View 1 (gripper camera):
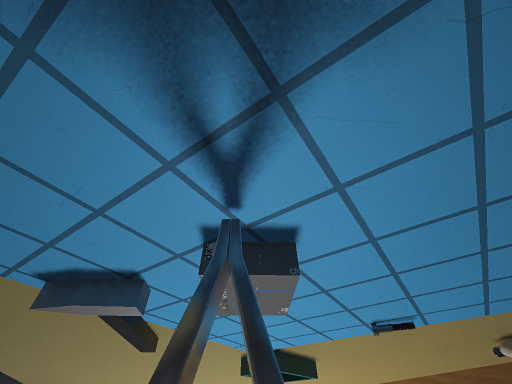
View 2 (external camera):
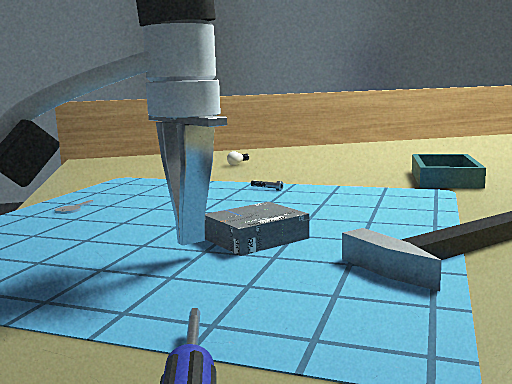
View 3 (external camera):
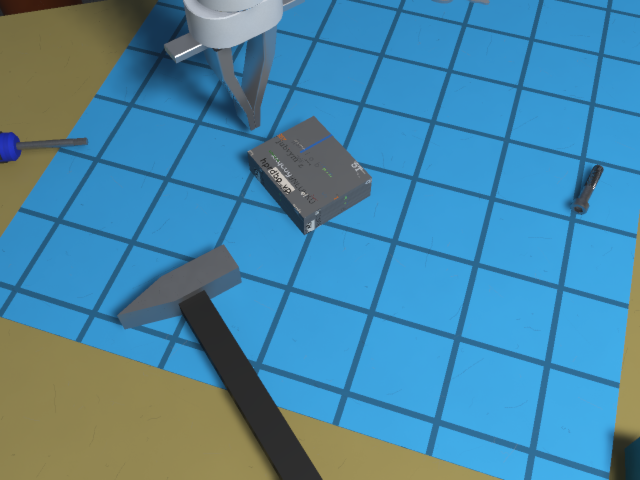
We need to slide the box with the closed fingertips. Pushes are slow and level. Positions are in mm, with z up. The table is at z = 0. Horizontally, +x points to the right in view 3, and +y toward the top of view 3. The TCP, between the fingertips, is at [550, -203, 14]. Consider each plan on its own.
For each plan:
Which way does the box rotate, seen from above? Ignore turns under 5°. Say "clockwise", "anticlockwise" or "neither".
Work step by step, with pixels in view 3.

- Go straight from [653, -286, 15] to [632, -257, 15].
Center of mass: [309, 173]
Path: [384, 207] to [354, 175]
Looking along the push, its line passes 25 mm right of the center of mass.
Pushing on the right turns it counterclockwise.
Answer: anticlockwise

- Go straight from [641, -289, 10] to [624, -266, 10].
Center of mass: [309, 173]
Path: [367, 214] to [343, 188]
Looking along the push, its line passes 13 mm right of the center of mass.
Pushing on the right turns it counterclockwise.
Answer: anticlockwise

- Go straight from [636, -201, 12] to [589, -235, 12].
Center of mass: [309, 173]
Path: [358, 120] to [297, 154]
Looking along the push, its line passes 20 mm right of the center of mass.
Pushing on the right turns it counterclockwise.
Answer: anticlockwise

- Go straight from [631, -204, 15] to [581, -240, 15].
Center of mass: [309, 173]
Path: [351, 120] to [286, 156]
Looking along the push, its line passes 21 mm right of the center of mass.
Pushing on the right turns it counterclockwise.
Answer: anticlockwise

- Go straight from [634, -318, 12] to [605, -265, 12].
Center of mass: [309, 173]
Path: [360, 247] to [318, 186]
The line of the push goes through the center of mass.
That leaves almost no lever to turn it.
Answer: neither
